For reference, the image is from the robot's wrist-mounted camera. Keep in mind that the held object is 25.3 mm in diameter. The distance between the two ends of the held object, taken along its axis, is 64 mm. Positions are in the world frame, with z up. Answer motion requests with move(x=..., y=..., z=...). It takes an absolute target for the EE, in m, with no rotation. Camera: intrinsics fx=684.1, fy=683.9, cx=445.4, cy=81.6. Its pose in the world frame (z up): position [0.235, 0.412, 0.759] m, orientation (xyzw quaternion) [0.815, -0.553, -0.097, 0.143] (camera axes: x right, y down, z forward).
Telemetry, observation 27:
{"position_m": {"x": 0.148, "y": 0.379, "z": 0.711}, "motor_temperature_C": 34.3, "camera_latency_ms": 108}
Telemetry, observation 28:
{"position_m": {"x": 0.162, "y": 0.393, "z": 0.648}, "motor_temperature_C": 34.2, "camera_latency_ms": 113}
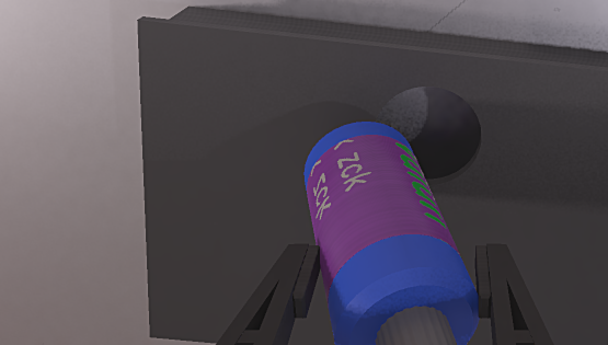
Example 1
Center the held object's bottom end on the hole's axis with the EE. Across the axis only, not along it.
move(x=0.170, y=0.379, z=0.648)
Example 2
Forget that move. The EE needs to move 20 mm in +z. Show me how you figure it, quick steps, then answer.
Now at {"x": 0.162, "y": 0.393, "z": 0.648}
Move by {"x": 0.000, "y": 0.000, "z": 0.020}
x: 0.162 + 0.000 = 0.162
y: 0.393 + 0.000 = 0.393
z: 0.648 + 0.020 = 0.668
Final answer: move(x=0.162, y=0.393, z=0.668)
